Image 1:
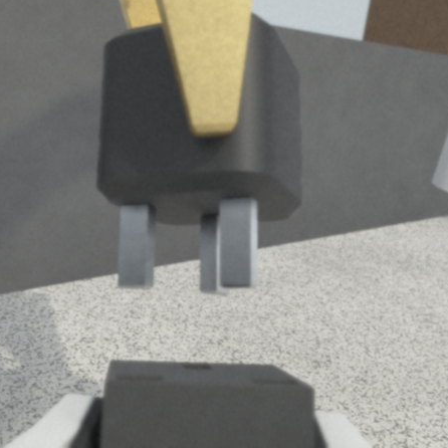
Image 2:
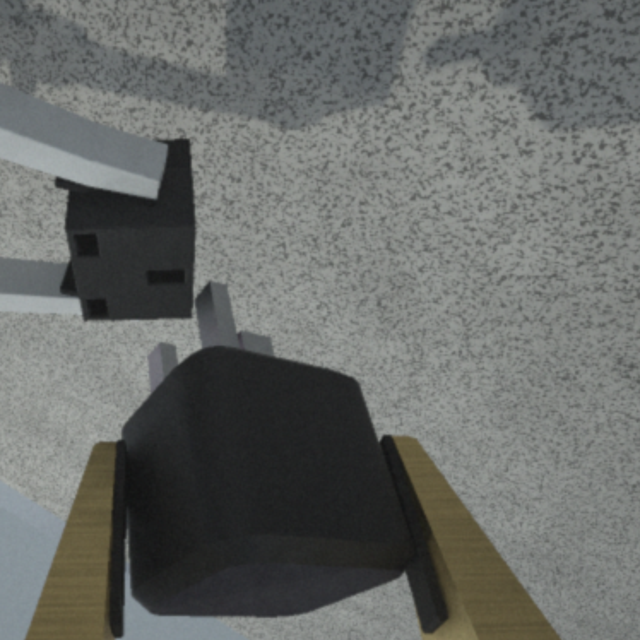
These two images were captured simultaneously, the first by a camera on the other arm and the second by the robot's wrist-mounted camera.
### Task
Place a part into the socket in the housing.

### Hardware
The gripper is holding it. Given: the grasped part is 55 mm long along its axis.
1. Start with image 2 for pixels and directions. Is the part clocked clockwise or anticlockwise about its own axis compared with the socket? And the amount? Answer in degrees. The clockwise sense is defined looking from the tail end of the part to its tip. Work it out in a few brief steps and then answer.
Across its tip, its midline runs from (175, 319) to (264, 340)
Matched to the socket, that would run from (169, 334) to (273, 325)
So it's rolled about 28° clockwise
=> clockwise, 28°
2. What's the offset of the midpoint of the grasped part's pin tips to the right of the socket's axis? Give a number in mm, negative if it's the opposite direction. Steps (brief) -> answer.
Tip at (221, 330), socket at (134, 278)
Gap along the axis ≈ 13.8 mm
Pushed straight in, it lands at (217, 282)
Its miss has a component of 82.9 px to the right
Scale that way ≈ 4.31 px/mm
Offset = 82.9 / 4.31 = 19.2 mm
=> 19.2
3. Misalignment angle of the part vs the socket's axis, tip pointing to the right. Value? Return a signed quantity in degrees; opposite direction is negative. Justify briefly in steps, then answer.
Tip at (221, 330)
50 mm back along its center line: (266, 566)
If it were straight, that would be at (244, 568)
The difference has a component of 22.3 px to the right
At about 5.89 px/mm, that's 22.3 / 5.89 = 3.8 mm
Its tail end leans asin(3.8 / 50) = 4° that way, so its tip points to the left
=> -4
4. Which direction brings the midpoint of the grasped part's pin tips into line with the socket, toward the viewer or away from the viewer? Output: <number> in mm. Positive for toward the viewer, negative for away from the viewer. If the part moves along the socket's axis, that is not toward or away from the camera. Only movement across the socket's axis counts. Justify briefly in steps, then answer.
Image 2: tip at (221, 330), socket at (134, 278)
Image 1: tip at (202, 291), socket at (200, 371)
Let g be the gap along the axis, d the offset away from image 2's camera, and s the offset to the right in image 2
s ≈ 19.3 mm
In image 2 it looks 11.1 mm out along the axis: 0.76 g + 0.65 d - 0.06 s = 11.1
In image 1 it looks -0.1 mm across the axis (right is positive): 0.99 d - 0.14 s = -0.1
Solving: g = 13.9 mm, d = 2.6 mm
=> 2.6
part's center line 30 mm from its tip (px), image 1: (204, 155)
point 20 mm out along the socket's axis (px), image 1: (203, 258)
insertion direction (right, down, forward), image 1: [-0.04, 0.99, -0.14]
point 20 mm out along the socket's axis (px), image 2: (133, 350)
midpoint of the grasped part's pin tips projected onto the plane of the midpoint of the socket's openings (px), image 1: (200, 358)
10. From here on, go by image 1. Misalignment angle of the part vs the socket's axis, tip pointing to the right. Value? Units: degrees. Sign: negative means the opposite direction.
1
